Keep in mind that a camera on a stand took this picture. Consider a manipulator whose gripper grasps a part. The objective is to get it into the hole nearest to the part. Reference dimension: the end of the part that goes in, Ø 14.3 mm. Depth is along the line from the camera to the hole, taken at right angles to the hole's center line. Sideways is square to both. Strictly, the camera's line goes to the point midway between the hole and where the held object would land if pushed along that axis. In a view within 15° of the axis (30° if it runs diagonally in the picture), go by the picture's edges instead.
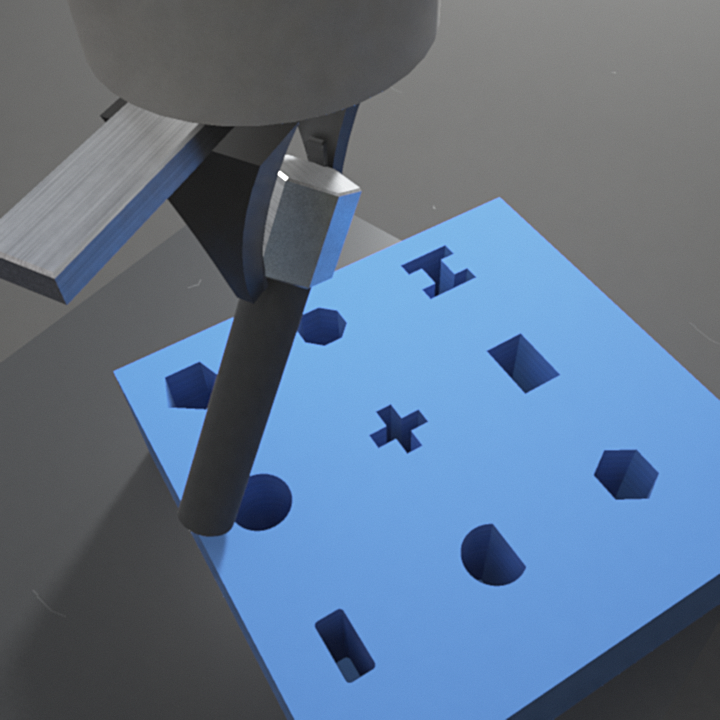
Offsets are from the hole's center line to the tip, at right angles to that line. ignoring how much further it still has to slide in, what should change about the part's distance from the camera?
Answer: make it farther
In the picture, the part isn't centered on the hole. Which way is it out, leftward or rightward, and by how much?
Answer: Leftward, 14.6 mm
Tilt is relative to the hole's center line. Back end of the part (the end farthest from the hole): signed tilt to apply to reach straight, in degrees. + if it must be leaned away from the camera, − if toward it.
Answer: -17°
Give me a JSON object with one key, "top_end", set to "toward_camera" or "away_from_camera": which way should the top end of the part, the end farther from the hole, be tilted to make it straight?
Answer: {"top_end": "toward_camera"}
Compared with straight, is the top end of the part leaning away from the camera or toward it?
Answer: Away
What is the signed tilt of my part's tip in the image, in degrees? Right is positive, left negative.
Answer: -28°
